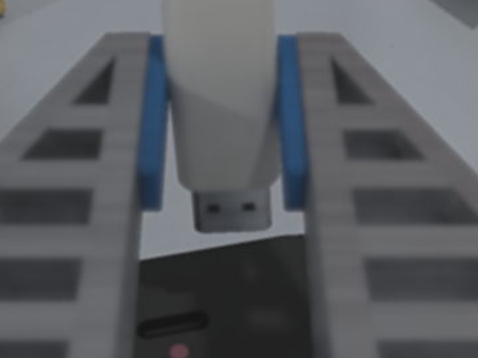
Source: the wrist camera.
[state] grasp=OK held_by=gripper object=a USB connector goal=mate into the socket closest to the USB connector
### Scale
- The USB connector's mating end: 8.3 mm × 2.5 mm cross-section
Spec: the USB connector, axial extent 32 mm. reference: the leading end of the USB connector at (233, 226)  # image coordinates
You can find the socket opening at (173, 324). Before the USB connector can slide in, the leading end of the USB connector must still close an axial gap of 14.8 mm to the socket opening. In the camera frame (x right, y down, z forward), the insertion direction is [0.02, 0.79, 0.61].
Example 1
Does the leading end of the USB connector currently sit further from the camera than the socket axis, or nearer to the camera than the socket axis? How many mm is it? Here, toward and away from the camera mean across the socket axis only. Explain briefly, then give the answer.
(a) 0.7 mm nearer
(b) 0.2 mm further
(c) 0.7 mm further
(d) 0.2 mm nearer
Leading end at (233, 226), socket at (173, 324)
Gap along the axis ≈ 14.8 mm
Pushed straight in, it lands at (234, 316)
Its miss has a component of 4.8 px further from the camera
Scale that way ≈ 6.99 px/mm
Offset = 4.8 / 6.99 = 0.7 mm
So: c

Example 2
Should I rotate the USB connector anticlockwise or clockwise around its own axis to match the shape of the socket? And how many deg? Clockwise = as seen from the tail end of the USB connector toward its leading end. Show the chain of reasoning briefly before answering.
Across its leading end, its midline runs from (194, 228) to (271, 225)
Matched to the socket, that would run from (195, 233) to (270, 220)
So it's rolled about 12° clockwise
So: anticlockwise, 12 degrees

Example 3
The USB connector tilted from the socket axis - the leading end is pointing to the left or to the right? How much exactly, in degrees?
right, 2 degrees

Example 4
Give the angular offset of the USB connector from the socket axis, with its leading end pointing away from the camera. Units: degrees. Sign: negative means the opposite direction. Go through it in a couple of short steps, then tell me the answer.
If it were straight, the USB connector would be seen about 44° from end-on
It's seen about 54° from end-on
Its tail end leans 54 - 44 = 10° further from the camera, so its leading end points nearer to the camera
So: -10

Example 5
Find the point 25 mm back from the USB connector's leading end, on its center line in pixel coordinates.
(218, 7)

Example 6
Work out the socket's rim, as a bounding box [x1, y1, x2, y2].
[136, 310, 209, 339]

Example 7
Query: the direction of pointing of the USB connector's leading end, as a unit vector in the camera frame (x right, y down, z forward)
[0.06, 0.88, 0.47]

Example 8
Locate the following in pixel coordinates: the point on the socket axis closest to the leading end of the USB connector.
(165, 235)
